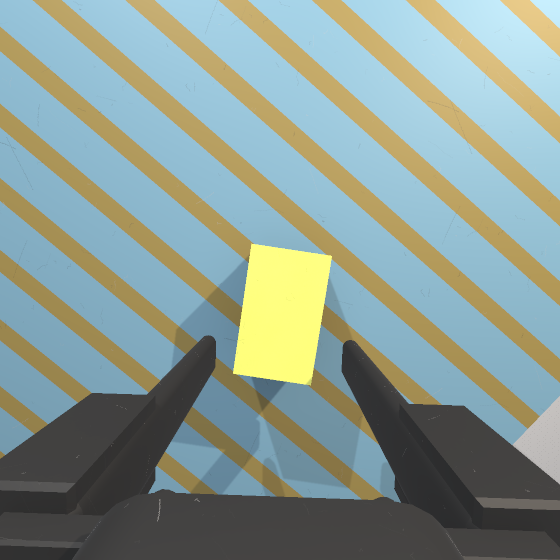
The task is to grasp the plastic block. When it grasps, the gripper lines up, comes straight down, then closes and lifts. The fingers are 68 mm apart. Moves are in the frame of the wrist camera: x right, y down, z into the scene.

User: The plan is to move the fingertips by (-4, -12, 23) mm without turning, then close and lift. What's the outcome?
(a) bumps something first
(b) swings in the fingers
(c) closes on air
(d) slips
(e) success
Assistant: e

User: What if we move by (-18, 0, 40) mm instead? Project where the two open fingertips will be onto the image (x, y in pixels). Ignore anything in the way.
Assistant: (202, 339) and (303, 342)

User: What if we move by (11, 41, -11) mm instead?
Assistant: (234, 440) and (368, 445)

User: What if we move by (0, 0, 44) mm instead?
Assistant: (229, 338) and (328, 341)
